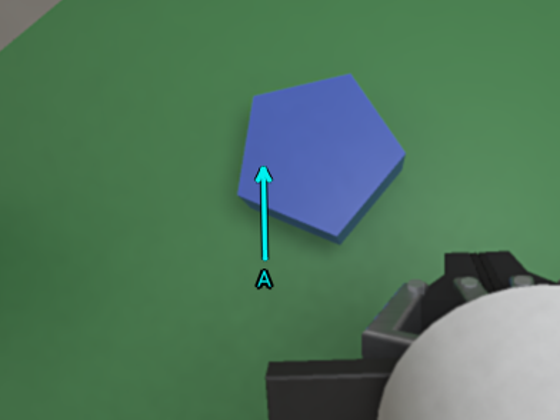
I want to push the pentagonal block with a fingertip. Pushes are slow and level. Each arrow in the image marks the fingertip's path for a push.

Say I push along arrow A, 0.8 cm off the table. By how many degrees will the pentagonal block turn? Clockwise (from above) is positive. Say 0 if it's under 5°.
21
